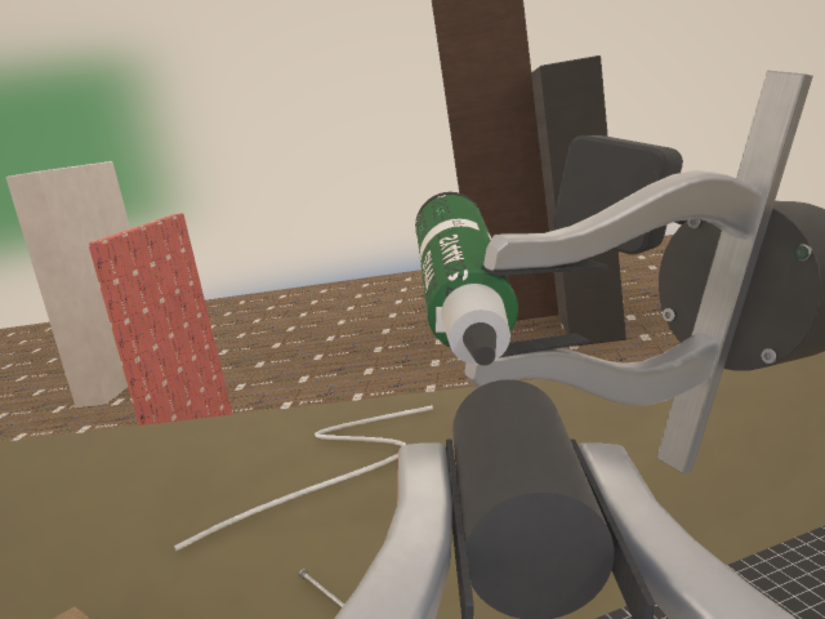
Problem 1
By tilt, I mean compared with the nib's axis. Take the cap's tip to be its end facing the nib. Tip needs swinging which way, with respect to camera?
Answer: Toward the camera.
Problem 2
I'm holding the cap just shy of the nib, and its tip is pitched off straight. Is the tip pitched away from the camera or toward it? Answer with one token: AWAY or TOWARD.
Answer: AWAY
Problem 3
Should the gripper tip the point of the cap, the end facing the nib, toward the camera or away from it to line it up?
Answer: Toward the camera
